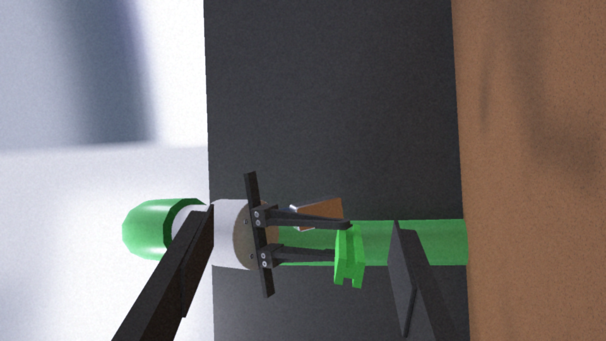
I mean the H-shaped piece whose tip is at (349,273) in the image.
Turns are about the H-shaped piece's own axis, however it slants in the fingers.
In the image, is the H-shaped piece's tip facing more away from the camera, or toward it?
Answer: Toward
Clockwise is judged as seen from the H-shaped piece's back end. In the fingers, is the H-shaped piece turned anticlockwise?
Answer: Yes
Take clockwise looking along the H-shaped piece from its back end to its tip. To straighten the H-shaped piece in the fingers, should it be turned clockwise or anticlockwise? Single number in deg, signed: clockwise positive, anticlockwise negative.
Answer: +17
